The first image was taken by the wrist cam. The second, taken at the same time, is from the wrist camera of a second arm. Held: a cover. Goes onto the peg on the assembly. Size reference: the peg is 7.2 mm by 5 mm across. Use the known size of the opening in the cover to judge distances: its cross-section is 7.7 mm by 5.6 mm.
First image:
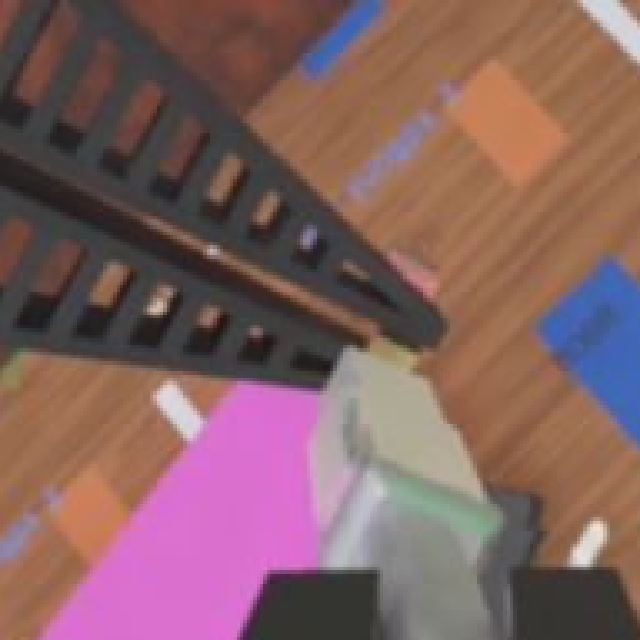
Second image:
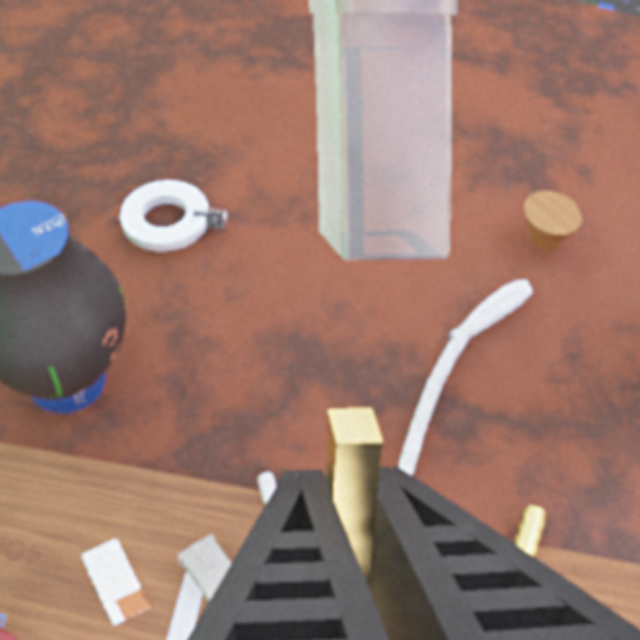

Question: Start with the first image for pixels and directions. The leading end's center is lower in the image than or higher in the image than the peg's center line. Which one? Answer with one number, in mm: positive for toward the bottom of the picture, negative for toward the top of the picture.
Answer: 1.0
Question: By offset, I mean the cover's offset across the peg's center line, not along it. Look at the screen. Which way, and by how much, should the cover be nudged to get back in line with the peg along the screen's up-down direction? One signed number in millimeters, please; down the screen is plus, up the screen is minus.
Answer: -1.0 mm
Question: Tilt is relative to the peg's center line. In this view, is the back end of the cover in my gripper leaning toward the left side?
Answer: No
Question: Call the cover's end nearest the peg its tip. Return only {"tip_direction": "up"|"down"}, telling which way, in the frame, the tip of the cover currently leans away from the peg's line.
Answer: {"tip_direction": "up"}
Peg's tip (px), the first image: (390,359)
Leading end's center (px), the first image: (372,396)
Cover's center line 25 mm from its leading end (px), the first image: (386,448)
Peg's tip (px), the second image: (354,425)
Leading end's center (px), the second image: (381,244)
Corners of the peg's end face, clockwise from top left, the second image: (328,409), (371,408), (382,441), (337,443)
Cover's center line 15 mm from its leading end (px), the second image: (381,96)
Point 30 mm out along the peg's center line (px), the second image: (366,164)
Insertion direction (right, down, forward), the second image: [0.07, 0.82, 0.57]
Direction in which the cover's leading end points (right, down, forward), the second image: [0.07, 0.88, 0.47]
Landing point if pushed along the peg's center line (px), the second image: (370,429)
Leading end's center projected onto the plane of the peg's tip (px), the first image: (379,366)
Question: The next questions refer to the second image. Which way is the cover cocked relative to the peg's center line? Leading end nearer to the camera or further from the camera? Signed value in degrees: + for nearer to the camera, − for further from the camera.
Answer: 7
